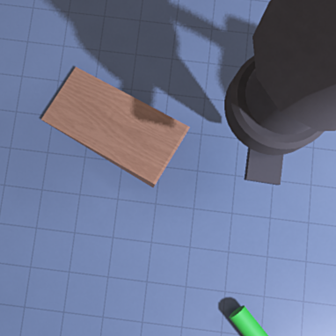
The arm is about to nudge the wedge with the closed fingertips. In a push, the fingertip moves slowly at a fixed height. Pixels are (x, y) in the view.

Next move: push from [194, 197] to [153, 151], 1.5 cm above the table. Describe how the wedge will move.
It slides along with almost no turn.
